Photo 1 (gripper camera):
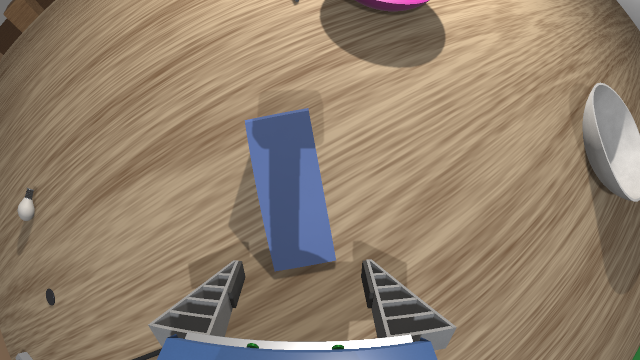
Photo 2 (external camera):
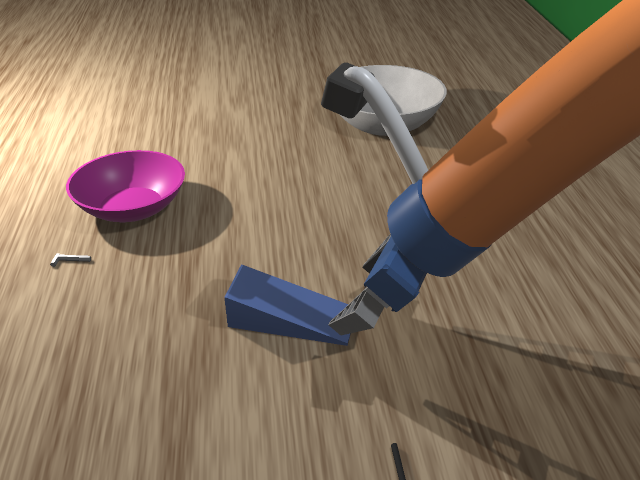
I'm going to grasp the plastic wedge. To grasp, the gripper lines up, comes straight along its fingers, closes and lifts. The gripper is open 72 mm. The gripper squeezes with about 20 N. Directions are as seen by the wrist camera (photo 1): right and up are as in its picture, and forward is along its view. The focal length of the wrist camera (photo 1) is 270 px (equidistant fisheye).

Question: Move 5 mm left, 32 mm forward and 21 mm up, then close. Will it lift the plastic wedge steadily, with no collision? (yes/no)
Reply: yes

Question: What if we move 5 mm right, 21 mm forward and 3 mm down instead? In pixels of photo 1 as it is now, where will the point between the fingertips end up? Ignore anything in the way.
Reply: [311, 263]

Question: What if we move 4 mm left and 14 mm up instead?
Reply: [294, 247]
